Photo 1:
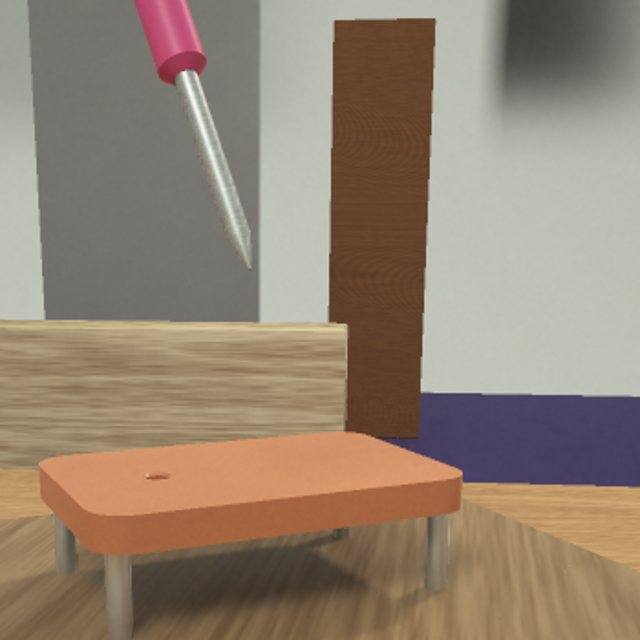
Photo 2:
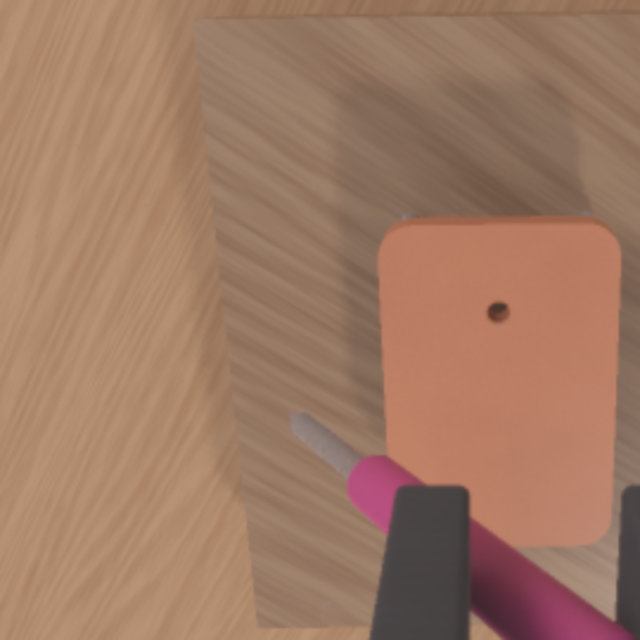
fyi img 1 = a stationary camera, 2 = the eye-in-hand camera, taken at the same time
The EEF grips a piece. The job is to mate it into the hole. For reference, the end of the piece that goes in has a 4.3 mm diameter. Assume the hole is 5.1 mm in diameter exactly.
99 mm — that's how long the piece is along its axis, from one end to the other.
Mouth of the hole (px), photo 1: x=157, y=476
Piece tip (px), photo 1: x=249, y=269
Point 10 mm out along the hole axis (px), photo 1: x=156, y=429
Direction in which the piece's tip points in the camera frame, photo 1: [0.30, 0.94, -0.17]
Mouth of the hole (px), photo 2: x=498, y=312
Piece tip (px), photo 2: x=291, y=415
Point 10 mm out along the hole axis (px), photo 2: x=499, y=327
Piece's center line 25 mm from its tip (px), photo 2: x=340, y=455
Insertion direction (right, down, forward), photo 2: [0.00, -0.32, 0.95]
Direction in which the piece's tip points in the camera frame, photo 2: [-0.50, -0.16, 0.85]
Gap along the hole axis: 44 mm
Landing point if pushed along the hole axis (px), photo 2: x=328, y=333
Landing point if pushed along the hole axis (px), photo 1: x=250, y=521

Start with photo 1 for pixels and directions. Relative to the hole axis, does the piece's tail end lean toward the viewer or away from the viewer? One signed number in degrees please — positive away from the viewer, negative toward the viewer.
26

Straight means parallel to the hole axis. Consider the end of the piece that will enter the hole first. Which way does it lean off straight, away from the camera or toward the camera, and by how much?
Toward the camera, 26°

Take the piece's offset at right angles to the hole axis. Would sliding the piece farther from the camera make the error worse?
No

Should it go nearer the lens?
No

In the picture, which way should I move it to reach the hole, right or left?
left

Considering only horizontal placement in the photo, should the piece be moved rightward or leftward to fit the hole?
It should be moved leftward.

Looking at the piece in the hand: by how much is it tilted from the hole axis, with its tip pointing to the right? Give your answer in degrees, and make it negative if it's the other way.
16

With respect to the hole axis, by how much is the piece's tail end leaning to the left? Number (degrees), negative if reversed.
16
